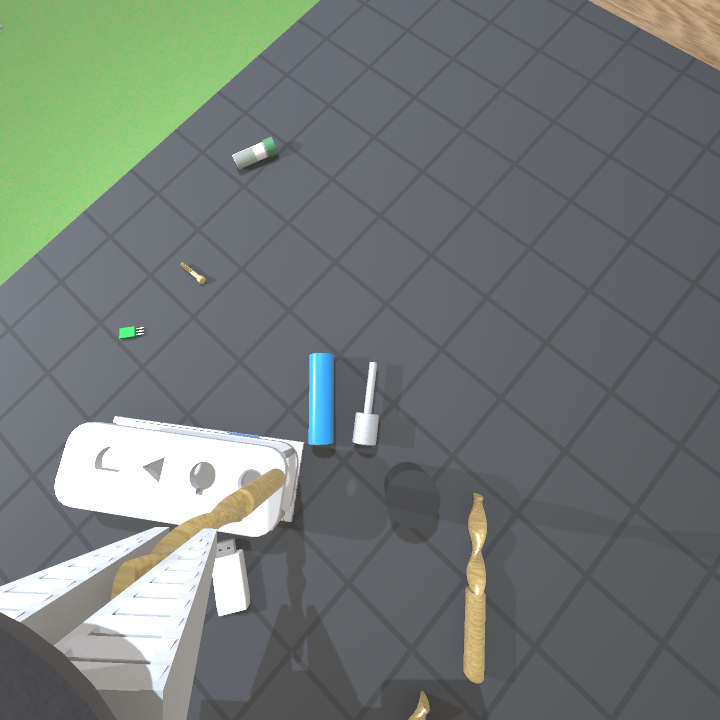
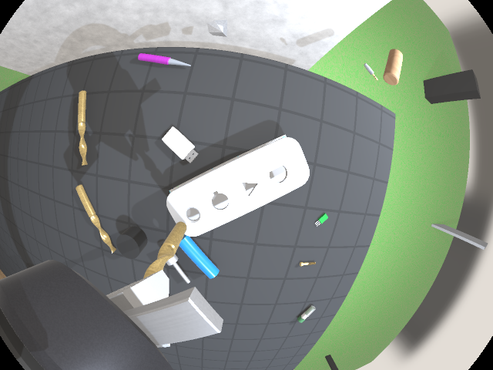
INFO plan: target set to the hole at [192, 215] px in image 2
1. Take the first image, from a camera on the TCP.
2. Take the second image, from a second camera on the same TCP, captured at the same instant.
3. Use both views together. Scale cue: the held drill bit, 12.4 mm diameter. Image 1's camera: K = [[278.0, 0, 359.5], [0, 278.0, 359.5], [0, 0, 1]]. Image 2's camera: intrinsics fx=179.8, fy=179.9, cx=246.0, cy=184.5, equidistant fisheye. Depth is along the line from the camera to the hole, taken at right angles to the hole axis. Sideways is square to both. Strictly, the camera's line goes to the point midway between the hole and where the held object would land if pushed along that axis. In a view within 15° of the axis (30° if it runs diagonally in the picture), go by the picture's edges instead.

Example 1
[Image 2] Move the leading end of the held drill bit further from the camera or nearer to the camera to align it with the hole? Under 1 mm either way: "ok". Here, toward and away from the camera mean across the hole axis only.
nearer
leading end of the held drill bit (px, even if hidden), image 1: (276, 478)
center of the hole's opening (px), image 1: (250, 483)
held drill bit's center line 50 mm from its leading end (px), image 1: (238, 505)
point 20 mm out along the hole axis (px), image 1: (235, 492)
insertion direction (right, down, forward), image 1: [0.04, 0.17, 0.98]
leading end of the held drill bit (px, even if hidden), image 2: (181, 226)
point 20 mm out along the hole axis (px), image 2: (188, 222)
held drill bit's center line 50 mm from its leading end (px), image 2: (167, 250)
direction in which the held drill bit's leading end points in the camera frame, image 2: [-0.11, -0.17, 0.98]
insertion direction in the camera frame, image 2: [-0.11, -0.17, 0.98]
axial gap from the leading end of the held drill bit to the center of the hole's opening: 2.2 mm
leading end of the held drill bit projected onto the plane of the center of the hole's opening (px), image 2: (181, 225)
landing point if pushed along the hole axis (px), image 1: (277, 477)
